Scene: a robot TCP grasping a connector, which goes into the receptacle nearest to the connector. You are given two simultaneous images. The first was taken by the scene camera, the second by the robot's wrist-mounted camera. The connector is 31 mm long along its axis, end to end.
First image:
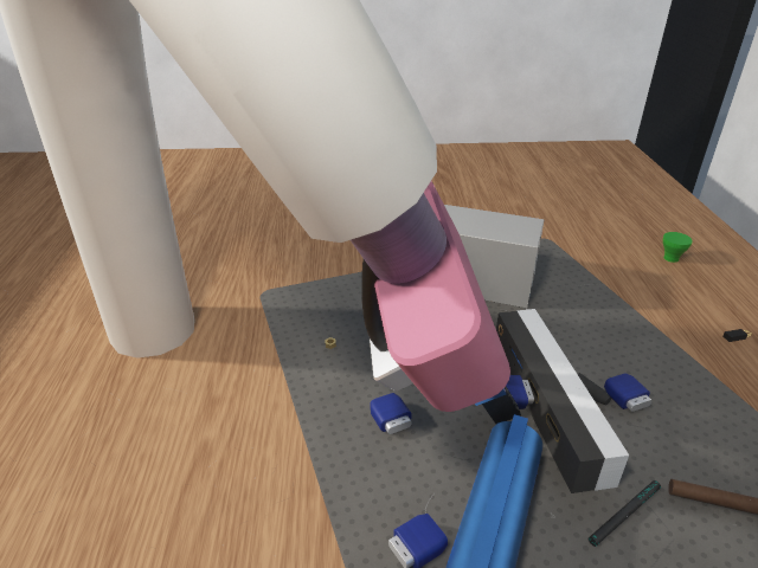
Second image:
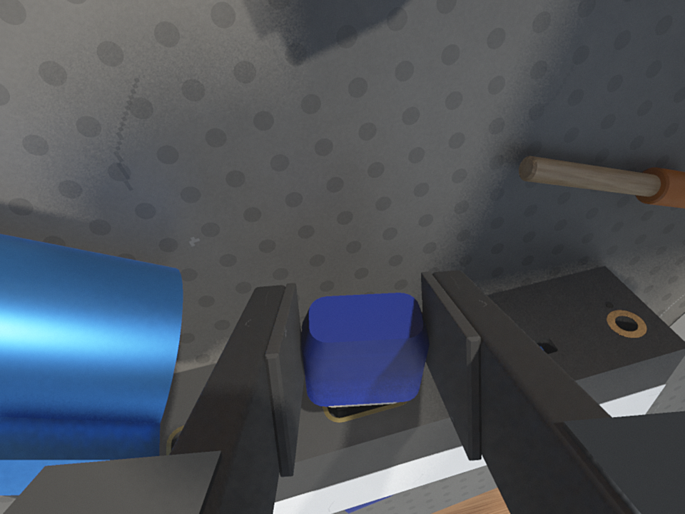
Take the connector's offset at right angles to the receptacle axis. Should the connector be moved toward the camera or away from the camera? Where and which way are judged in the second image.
away from the camera
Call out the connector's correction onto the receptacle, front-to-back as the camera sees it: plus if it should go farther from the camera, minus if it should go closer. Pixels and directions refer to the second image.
+0.9 mm
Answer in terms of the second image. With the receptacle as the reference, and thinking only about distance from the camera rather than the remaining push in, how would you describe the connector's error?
Closer to the camera than the target
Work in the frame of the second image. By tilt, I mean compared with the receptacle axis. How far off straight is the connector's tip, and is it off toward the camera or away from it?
5°, away from the camera
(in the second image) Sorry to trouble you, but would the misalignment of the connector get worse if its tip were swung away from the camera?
Yes
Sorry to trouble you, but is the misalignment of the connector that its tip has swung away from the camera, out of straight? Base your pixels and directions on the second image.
Yes
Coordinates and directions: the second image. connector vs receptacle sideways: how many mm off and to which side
1.1 mm, left
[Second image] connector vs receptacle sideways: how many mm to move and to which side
1.1 mm, right
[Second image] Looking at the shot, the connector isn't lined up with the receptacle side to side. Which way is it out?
Left
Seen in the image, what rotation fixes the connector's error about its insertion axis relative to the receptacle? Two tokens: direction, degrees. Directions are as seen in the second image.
anticlockwise 12
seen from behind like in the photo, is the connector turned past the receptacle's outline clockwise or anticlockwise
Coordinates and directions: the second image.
clockwise
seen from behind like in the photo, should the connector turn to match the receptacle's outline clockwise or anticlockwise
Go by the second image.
anticlockwise
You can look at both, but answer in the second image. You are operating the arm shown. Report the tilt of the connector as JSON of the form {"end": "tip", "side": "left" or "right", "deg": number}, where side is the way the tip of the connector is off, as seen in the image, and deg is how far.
{"end": "tip", "side": "left", "deg": 3}
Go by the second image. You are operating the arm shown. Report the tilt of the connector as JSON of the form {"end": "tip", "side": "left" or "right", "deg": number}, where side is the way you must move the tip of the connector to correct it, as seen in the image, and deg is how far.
{"end": "tip", "side": "right", "deg": 3}
